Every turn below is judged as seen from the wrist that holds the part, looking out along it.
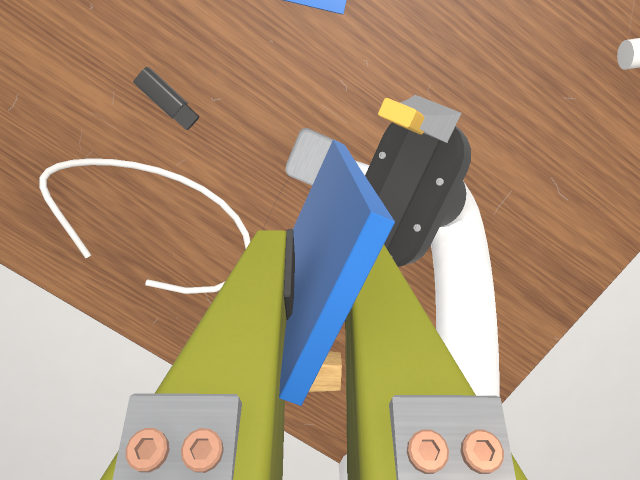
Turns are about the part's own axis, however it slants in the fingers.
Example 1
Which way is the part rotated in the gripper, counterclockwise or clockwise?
clockwise

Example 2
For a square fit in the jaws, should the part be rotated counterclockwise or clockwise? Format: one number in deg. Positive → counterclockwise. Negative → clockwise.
24
